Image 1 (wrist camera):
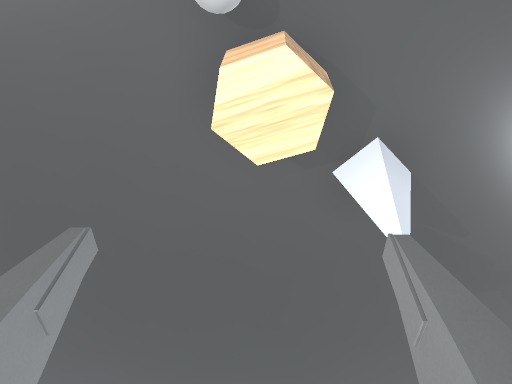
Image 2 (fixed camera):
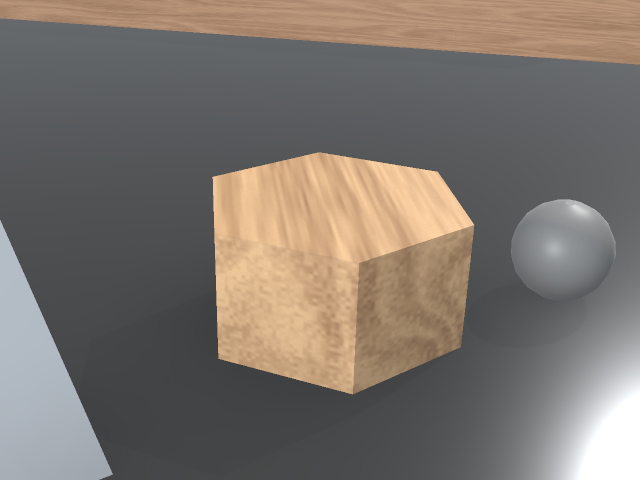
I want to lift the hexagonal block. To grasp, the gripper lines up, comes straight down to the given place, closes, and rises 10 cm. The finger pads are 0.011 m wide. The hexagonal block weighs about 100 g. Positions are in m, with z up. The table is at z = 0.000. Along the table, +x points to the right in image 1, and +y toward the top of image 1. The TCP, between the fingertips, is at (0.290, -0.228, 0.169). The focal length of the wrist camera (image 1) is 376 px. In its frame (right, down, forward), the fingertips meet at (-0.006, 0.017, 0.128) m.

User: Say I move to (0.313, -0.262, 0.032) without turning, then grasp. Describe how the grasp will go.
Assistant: It slips out as the fingers close.

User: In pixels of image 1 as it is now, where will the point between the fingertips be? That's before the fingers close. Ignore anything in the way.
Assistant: (287, 146)

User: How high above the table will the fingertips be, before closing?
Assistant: 0.032 m

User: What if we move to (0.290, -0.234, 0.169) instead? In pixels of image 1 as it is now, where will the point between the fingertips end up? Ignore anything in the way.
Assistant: (238, 254)

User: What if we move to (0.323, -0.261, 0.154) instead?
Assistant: (322, 279)

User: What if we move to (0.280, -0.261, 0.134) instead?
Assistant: (223, 244)

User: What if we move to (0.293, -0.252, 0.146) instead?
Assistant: (250, 249)

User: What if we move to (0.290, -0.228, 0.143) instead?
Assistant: (243, 198)

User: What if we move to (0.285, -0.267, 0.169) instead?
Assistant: (229, 315)

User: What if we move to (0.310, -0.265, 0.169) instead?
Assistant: (291, 314)
